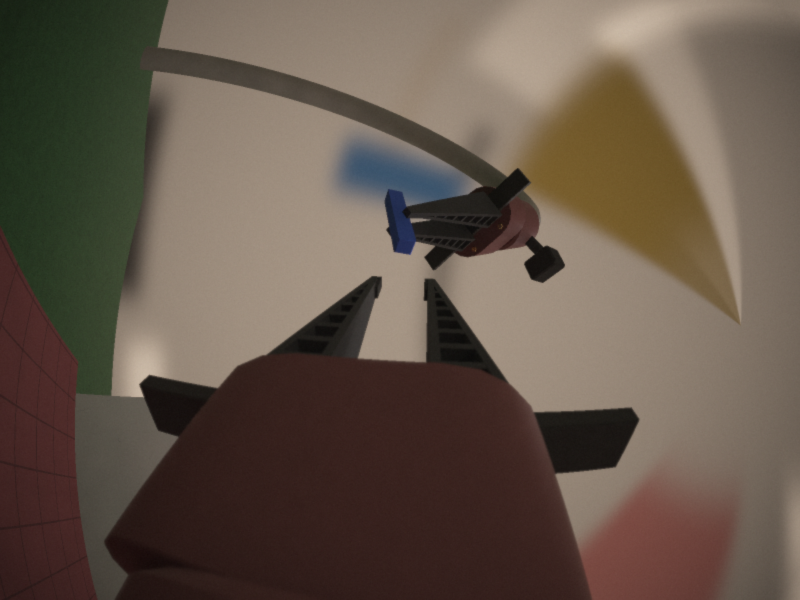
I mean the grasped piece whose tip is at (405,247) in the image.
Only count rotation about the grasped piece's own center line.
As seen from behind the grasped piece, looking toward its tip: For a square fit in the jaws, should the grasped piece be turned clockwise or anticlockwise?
Anticlockwise
